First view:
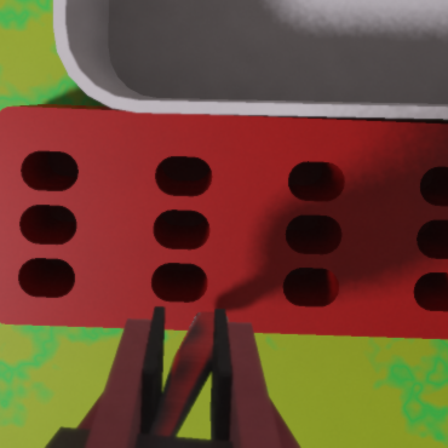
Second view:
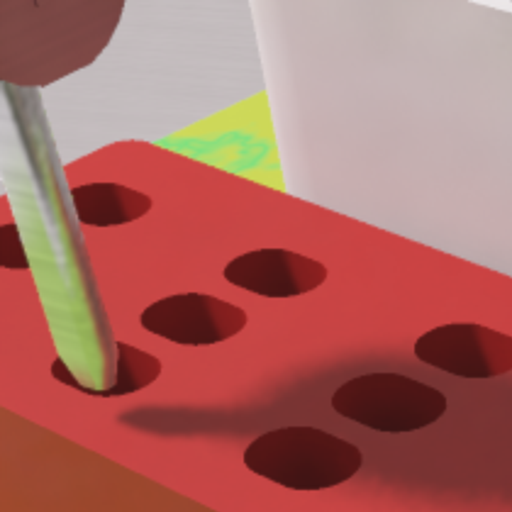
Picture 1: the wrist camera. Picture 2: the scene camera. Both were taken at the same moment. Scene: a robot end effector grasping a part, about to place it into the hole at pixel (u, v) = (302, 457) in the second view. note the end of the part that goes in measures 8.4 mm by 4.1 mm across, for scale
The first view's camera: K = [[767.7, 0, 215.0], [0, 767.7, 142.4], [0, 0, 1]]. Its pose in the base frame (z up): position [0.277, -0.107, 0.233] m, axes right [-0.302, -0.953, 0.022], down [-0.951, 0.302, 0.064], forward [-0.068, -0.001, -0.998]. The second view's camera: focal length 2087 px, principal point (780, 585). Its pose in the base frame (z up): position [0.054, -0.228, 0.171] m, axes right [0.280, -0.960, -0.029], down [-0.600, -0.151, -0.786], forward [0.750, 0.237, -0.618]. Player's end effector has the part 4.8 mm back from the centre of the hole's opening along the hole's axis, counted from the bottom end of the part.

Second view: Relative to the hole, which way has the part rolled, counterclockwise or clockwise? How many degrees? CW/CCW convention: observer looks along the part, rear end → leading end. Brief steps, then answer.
Across its leading end, its midline runs from (88, 387) to (106, 378)
Matched to the hole, that would run from (88, 387) to (106, 378)
So it's rolled about 0°
So: 0°

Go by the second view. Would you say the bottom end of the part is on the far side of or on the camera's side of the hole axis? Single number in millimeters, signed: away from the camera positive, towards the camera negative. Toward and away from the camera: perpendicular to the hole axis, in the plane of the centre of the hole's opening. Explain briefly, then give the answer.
The second view: leading end at (97, 383), hole at (302, 457)
The first view: leading end at (213, 316), hole at (311, 287)
Let g be the gap along the axis, d the offset away from the second view's camera, and s the offset to the right in the second view
s ≈ -19.8 mm
In the second view it looks 12.5 mm out along the axis: 0.84 g + 0.55 d + 0.03 s = 12.5
In the first view it looks -5.6 mm out along the axis: 0.28 g - 0.88 d - 0.38 s = -5.6
Solving: g = 4.8 mm, d = 16.4 mm
So: 16.4

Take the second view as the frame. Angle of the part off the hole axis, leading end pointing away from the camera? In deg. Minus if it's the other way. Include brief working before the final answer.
If it were straight, the part would be seen about 60° from end-on
It's seen about 67° from end-on
Its rear end leans 67 - 60 = 7° away from the camera, so its leading end points towards the camera
So: -7

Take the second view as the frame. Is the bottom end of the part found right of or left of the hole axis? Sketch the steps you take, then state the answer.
Leading end at (97, 383), hole at (302, 457)
Gap along the axis ≈ 4.8 mm
Pushed straight in, it lands at (107, 418)
Its miss has a component of 181.0 px left
Scale that way ≈ 9.15 px/mm
Offset = 181.0 / 9.15 = 19.8 mm
So: left

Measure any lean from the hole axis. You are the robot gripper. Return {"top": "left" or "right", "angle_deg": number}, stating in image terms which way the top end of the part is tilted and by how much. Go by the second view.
{"top": "left", "angle_deg": 2}

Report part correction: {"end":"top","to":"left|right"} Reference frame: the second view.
{"end":"top","to":"right"}
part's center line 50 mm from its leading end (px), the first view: (184, 383)
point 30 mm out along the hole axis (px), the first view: (331, 322)
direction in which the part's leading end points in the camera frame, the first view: [0.10, -0.02, 0.99]
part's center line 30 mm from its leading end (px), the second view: (18, 128)
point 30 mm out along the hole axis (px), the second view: (252, 215)
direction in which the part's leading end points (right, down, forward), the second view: [0.11, 0.84, 0.53]
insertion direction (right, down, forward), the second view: [0.03, 0.79, 0.62]
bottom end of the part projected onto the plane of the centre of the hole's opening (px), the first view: (212, 311)
